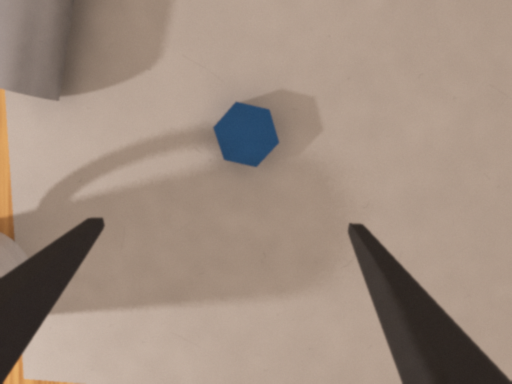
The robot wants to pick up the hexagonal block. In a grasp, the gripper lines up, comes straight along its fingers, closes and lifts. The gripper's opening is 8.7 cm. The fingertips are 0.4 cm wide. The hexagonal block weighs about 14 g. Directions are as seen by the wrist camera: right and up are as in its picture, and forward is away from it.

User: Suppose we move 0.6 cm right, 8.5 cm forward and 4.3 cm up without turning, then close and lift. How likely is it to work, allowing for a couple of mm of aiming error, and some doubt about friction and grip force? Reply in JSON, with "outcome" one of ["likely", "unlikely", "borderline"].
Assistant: {"outcome": "borderline"}
